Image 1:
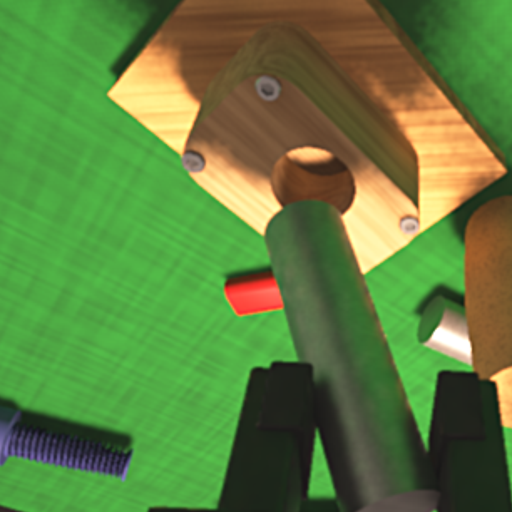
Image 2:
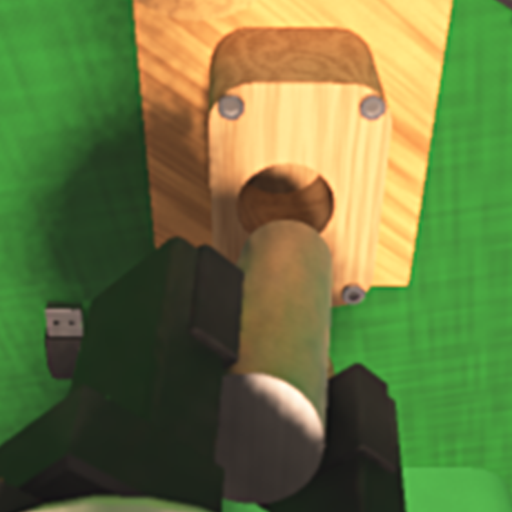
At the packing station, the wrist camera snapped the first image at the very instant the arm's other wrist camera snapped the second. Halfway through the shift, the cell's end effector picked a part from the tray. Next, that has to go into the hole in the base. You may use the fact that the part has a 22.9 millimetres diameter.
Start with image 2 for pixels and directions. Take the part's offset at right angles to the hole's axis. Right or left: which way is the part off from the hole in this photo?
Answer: It's off to the left.
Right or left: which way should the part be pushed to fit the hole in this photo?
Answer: It should be pushed to the right.
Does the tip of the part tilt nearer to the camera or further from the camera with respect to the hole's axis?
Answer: further
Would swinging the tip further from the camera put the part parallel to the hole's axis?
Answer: no
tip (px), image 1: (304, 231)
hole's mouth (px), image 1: (313, 187)
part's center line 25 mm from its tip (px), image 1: (326, 299)
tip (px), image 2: (286, 265)
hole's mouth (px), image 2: (285, 206)
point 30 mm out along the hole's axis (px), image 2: (293, 276)
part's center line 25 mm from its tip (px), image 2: (278, 301)
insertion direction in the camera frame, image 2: [-0.08, -0.68, 0.73]
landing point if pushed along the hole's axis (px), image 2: (281, 210)
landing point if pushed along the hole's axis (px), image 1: (313, 182)
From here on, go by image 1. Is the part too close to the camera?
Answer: Yes.
